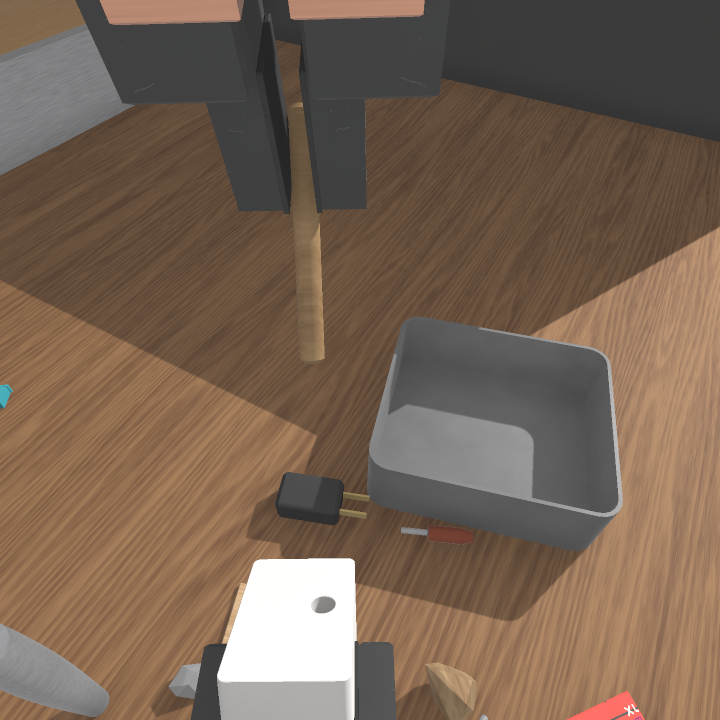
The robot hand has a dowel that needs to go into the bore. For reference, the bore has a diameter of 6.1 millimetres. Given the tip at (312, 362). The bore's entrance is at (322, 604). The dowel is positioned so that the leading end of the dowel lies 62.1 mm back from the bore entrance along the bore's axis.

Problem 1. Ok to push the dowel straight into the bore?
Yes. It's lined up and straight, so guide it straight in.
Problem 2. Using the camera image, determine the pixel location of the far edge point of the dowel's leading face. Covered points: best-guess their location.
(312, 360)
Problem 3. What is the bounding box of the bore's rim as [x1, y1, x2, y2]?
[310, 596, 335, 612]
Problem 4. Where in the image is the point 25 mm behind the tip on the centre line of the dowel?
(307, 246)
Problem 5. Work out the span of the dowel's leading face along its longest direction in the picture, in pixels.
16
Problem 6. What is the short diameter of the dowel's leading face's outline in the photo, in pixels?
4
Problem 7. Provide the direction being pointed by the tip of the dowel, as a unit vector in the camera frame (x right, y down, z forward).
[0.02, 0.97, 0.24]
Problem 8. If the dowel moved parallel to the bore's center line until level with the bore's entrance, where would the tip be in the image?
(322, 603)
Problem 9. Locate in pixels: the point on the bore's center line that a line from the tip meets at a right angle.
(312, 362)
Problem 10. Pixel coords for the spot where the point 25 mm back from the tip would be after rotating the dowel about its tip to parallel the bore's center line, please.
(307, 246)
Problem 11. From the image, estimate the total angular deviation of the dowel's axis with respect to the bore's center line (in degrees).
0
